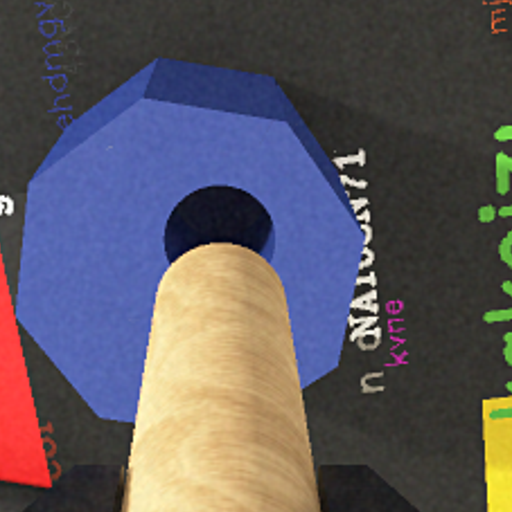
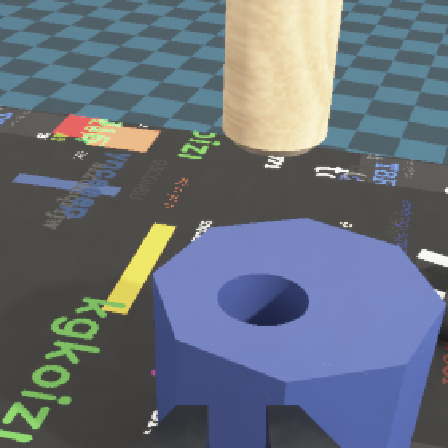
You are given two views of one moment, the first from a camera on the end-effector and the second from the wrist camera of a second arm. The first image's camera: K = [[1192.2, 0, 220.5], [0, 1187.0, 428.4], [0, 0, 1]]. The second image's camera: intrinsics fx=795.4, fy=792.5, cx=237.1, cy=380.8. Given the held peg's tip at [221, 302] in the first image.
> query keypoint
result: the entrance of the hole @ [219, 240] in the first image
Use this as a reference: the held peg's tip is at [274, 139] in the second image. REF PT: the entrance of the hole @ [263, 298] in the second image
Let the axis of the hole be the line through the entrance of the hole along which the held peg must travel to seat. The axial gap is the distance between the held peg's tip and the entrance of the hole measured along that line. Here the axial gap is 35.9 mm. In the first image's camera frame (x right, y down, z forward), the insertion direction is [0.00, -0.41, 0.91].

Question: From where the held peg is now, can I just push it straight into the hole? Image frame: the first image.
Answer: Yes. It's lined up and straight, so push it straight in.
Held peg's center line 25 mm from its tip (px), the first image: [221, 361]
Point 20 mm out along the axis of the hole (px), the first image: [219, 272]
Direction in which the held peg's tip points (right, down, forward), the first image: [0.00, -0.41, 0.91]
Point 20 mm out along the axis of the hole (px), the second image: [269, 215]
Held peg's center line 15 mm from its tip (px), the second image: [280, 56]
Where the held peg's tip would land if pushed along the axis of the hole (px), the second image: [262, 298]
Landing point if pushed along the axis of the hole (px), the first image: [221, 240]

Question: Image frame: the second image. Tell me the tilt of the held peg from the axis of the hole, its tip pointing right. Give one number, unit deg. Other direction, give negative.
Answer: 0
